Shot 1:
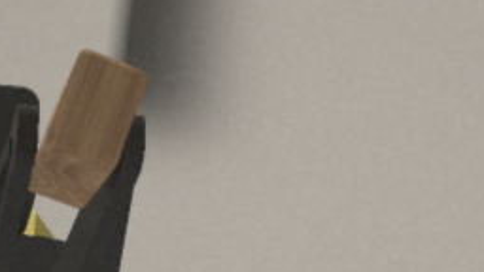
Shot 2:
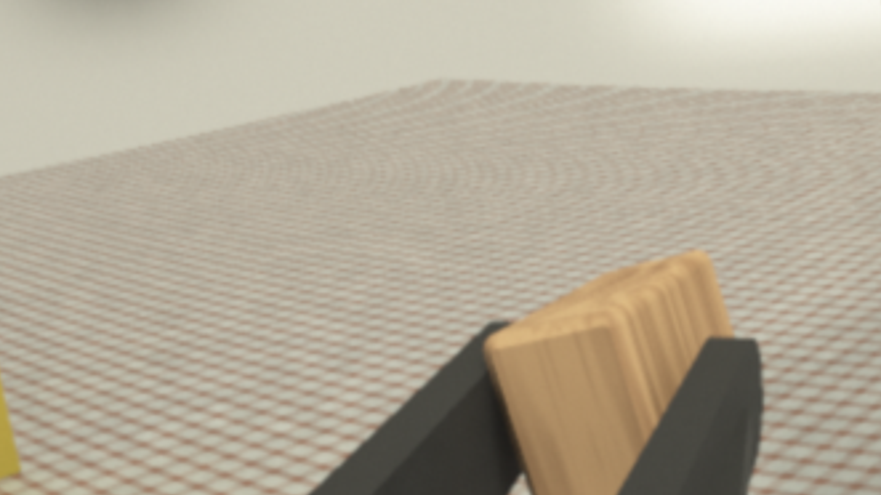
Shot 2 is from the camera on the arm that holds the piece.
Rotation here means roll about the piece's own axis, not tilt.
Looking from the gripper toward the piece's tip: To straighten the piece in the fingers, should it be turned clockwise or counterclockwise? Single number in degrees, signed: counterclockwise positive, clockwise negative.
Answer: -17
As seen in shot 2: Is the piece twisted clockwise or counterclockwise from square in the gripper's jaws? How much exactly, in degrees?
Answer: counterclockwise, 17 deg
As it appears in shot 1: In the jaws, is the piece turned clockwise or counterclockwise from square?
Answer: clockwise
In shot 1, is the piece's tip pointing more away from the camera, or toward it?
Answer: toward
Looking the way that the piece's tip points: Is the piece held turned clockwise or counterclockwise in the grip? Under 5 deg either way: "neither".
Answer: counterclockwise
